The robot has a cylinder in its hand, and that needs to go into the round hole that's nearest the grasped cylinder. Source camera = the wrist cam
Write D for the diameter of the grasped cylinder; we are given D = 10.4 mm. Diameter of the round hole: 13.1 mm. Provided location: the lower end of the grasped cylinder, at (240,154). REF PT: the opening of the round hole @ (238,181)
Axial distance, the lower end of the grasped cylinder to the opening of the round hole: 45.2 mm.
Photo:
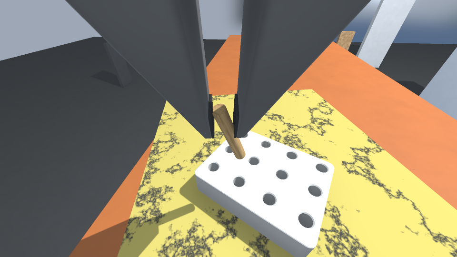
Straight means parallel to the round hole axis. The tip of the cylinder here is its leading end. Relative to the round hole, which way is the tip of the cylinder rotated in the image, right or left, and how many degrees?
Right, 14 degrees
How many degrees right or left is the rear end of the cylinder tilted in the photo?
14° left.
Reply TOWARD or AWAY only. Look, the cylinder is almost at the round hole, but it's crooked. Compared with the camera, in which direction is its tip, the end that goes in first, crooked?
AWAY
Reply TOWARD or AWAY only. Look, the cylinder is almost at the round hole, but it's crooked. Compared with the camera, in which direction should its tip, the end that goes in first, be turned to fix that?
TOWARD
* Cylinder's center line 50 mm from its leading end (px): (225,123)
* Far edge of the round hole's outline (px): (239,176)
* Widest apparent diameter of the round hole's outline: 12 px
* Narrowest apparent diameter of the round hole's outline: 10 px
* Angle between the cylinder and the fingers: 19°
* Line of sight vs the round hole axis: 34°
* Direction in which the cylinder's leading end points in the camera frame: [0.29, 0.58, 0.77]
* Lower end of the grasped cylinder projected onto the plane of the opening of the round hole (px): (238,181)
